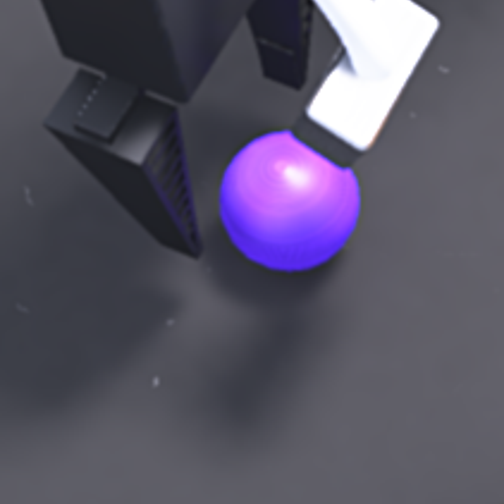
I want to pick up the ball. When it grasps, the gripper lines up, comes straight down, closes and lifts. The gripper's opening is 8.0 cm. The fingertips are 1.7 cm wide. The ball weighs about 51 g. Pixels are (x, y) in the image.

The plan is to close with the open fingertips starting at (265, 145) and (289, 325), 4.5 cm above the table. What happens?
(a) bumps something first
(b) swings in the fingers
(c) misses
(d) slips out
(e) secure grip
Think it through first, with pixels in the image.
Way in: a finger hits the ball at (272, 138).
Answer: a
